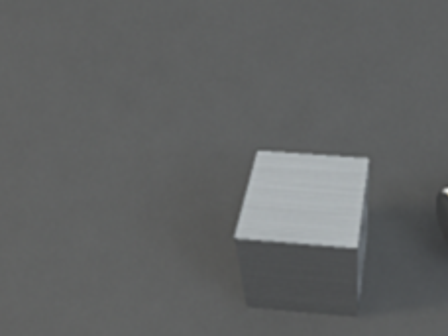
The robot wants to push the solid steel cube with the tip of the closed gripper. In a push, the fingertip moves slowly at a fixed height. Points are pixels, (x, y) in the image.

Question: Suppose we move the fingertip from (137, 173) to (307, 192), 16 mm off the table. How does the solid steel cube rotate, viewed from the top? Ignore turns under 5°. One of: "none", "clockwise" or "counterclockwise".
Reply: clockwise
